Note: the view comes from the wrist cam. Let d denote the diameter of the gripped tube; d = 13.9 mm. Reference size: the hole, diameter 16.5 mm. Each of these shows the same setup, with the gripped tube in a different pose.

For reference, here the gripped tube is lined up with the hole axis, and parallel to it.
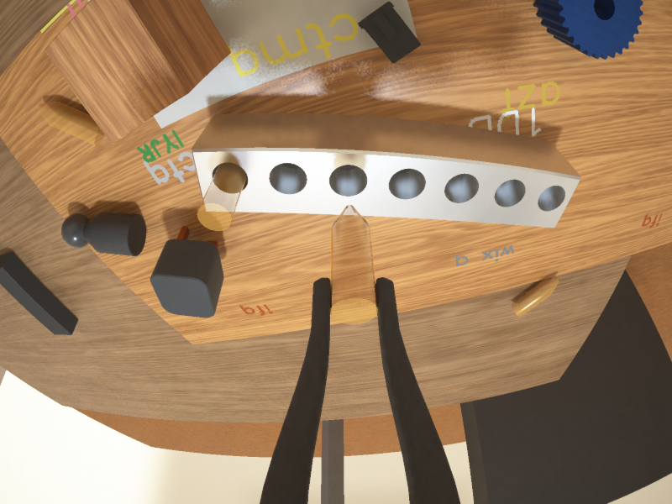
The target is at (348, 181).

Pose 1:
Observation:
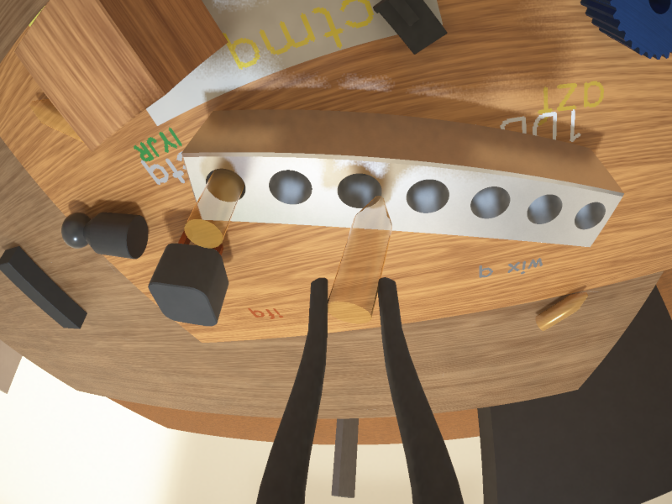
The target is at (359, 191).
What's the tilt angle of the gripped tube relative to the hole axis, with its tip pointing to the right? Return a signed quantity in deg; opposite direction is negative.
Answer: 12

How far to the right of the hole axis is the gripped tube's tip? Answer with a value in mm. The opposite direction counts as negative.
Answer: 7.3

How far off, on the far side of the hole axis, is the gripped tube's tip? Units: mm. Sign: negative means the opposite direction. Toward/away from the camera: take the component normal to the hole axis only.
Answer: 3.1

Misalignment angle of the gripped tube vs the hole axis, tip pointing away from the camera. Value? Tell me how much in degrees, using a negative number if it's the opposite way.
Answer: -6

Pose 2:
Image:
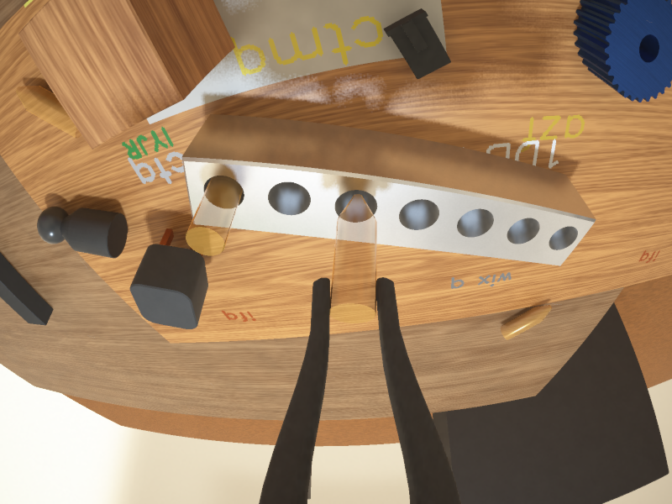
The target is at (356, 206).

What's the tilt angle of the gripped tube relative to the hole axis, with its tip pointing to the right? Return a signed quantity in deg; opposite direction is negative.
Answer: 4

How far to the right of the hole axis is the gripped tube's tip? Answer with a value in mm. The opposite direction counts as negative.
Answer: 0.9

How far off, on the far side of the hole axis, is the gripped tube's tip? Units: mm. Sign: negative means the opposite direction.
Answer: -5.1

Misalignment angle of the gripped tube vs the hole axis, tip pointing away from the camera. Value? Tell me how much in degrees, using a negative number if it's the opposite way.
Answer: -7

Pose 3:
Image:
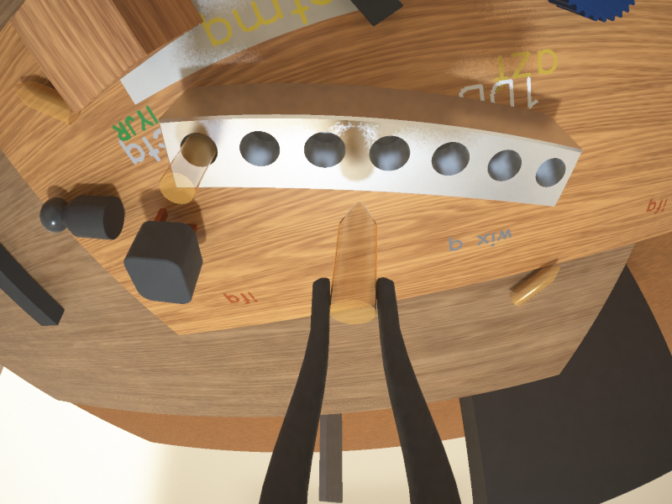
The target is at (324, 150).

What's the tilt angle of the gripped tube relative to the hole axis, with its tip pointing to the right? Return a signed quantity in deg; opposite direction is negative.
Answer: 5

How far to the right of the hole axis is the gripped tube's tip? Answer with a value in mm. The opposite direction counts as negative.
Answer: 12.9

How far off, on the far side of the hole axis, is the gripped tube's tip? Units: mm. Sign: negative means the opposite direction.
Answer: 15.3

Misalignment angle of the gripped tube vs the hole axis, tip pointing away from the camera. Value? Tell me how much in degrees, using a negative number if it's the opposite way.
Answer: -2

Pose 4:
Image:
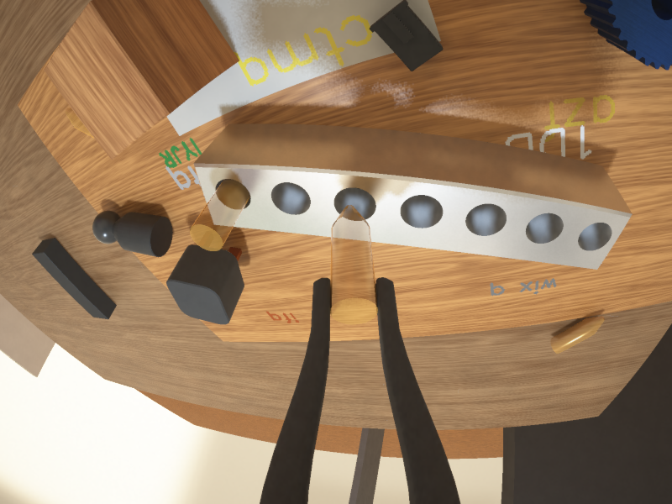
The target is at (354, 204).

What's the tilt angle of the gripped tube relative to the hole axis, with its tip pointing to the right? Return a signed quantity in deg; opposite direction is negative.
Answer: -10

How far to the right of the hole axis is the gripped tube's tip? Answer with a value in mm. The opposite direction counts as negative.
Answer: -1.6

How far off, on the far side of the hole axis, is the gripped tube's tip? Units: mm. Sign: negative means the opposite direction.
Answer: 1.5

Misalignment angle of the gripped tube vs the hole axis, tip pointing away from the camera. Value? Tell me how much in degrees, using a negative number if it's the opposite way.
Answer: 3

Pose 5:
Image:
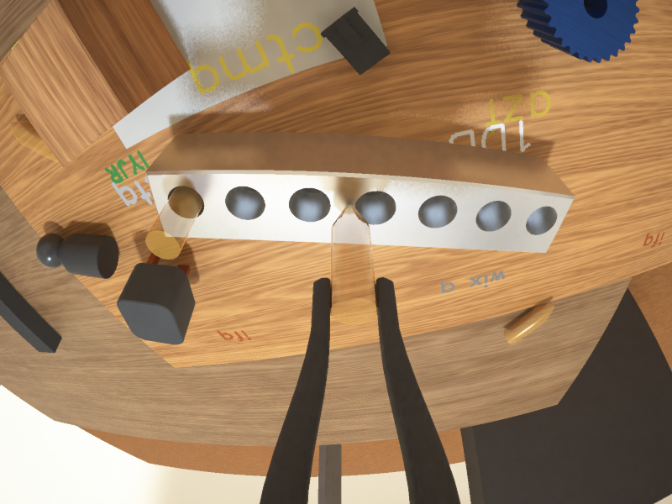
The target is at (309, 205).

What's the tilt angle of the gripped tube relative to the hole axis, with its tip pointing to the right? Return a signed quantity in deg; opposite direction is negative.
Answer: -1

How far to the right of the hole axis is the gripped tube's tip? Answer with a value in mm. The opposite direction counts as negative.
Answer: 15.5

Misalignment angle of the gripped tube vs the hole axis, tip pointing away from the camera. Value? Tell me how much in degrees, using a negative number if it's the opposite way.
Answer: -3
